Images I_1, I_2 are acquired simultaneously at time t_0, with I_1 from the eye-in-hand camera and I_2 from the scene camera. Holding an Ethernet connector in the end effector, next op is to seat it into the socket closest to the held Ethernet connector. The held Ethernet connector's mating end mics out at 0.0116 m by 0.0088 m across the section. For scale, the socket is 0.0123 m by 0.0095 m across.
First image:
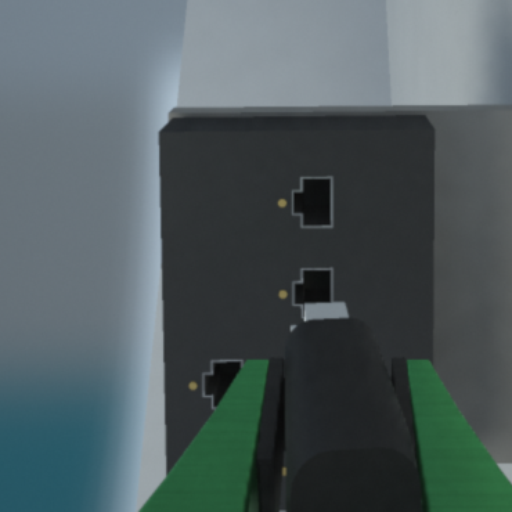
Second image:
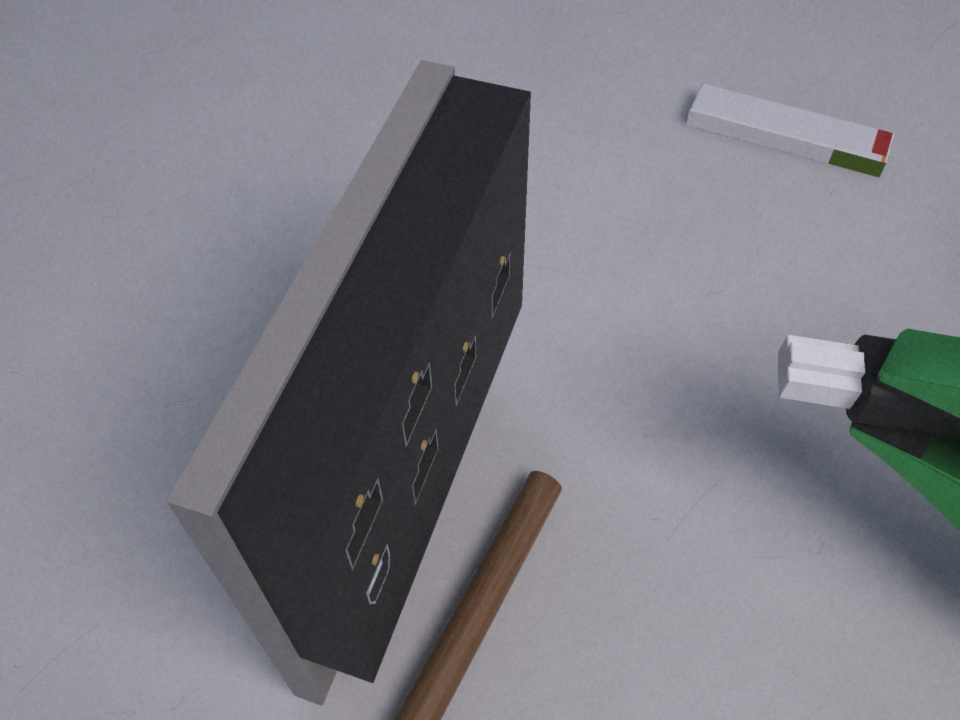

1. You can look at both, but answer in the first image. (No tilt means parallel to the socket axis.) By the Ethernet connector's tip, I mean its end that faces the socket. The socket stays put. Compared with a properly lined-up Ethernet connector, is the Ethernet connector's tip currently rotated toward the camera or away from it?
The tip is rotated 9° away from the camera.

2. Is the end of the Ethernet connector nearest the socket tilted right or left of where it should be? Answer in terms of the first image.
left

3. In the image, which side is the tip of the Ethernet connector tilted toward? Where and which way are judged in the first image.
Left

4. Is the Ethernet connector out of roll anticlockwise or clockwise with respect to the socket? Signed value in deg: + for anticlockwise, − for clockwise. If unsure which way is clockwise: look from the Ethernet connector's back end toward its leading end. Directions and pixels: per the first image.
0

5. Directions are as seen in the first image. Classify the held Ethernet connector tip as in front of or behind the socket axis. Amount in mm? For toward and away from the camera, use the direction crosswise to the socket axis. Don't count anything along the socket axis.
behind, 0.7 mm

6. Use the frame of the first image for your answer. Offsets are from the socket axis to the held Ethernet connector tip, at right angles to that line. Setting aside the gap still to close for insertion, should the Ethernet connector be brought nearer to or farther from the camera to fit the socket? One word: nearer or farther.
nearer
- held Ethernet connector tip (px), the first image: (324, 339)
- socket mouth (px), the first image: (316, 202)
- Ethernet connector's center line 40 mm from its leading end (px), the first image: (347, 484)
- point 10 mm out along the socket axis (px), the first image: (316, 216)
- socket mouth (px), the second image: (500, 285)
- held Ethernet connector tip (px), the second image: (782, 365)
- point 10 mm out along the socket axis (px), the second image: (544, 296)
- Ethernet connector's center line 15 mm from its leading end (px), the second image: (855, 377)
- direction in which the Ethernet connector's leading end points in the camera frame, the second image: [-0.99, -0.16, 0.07]
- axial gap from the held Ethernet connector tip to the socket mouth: 62.2 mm
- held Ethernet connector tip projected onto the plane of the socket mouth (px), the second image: (499, 293)
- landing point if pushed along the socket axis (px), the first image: (323, 205)

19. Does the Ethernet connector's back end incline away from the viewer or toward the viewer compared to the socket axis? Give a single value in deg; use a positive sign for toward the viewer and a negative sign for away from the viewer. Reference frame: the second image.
-8

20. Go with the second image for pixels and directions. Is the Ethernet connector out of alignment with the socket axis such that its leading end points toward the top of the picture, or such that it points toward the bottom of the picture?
down

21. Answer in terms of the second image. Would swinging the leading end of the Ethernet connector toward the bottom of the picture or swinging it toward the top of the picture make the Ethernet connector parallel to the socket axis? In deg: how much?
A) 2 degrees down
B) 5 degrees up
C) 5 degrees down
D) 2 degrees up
B
